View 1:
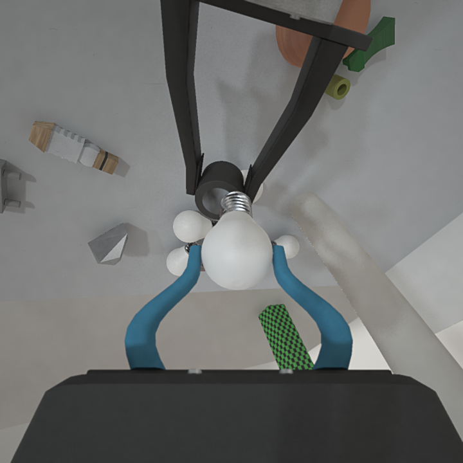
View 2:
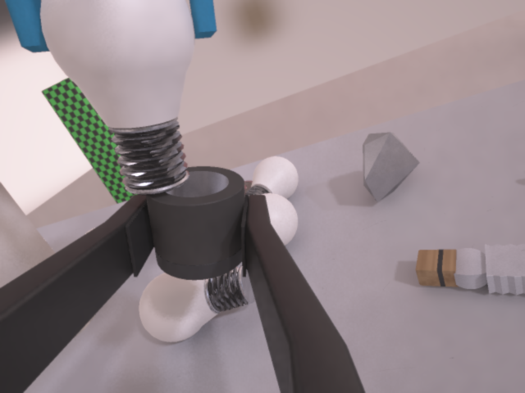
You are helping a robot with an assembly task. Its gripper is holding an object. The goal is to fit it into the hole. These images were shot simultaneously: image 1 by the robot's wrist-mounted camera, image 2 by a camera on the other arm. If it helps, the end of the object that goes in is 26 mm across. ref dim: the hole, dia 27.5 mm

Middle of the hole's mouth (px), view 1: [218, 202]
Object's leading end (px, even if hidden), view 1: [235, 203]
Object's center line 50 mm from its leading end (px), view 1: [236, 247]
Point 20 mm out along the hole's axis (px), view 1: [215, 217]
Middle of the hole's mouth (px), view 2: [195, 183]
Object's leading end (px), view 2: [157, 182]
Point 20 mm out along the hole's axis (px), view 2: [191, 136]
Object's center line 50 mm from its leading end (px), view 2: [127, 49]
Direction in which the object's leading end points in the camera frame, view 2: [0.07, 0.90, 0.44]
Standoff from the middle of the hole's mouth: 2 mm
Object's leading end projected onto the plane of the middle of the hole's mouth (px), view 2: [158, 186]
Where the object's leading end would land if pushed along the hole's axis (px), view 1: [236, 202]
